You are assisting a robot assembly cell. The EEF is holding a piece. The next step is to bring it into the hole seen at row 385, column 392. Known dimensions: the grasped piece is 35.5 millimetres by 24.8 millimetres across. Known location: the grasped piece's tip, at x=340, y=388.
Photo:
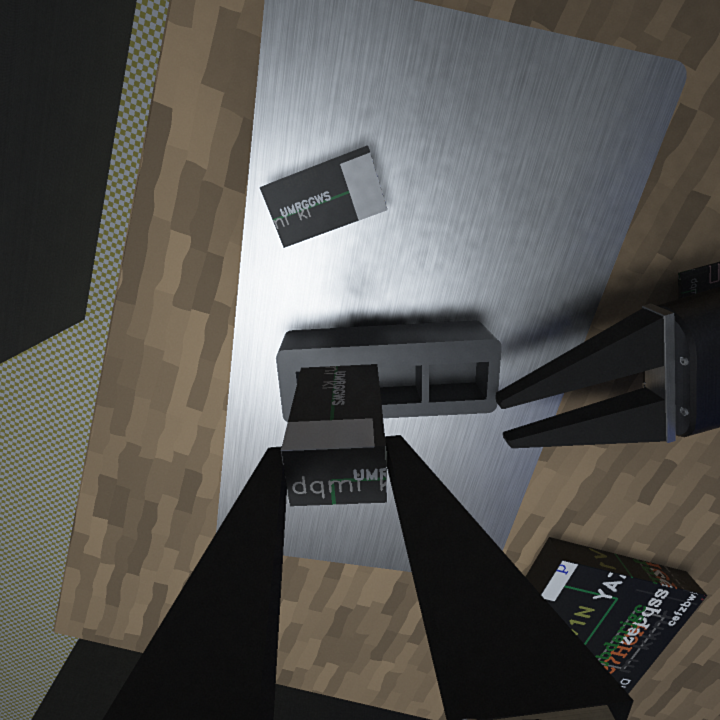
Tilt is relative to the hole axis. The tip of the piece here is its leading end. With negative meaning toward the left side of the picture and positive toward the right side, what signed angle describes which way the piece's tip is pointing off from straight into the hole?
+2°
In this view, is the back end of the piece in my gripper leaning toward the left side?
Yes
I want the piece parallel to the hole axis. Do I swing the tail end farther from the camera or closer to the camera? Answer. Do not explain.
Closer
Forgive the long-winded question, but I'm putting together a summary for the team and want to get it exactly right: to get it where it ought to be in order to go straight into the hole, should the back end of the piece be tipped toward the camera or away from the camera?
Toward
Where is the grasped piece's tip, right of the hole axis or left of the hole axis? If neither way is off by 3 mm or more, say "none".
Left
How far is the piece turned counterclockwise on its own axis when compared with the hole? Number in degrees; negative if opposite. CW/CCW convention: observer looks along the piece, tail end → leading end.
0
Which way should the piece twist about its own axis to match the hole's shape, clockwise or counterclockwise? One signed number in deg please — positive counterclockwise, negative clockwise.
0
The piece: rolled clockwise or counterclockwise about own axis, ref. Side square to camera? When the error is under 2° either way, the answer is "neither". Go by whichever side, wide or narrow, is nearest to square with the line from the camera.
Counterclockwise
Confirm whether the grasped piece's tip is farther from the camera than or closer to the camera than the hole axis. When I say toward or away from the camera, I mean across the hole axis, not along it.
Closer
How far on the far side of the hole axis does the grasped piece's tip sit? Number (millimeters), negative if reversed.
-30
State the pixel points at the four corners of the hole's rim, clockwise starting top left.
x=362, y=368, x=421, y=365, x=421, y=402, x=364, y=405
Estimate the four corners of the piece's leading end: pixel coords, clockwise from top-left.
x=301, y=367, x=377, y=363, x=379, y=409, x=306, y=412
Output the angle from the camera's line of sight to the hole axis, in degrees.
25°
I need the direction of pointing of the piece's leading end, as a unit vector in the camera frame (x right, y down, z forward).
[0.01, -0.43, 0.90]
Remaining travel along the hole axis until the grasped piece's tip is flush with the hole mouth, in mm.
61 mm
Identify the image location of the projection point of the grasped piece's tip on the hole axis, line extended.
x=404, y=436
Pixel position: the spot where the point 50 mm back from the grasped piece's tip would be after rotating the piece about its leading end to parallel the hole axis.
x=339, y=445
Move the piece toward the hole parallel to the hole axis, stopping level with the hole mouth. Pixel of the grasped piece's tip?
x=341, y=346
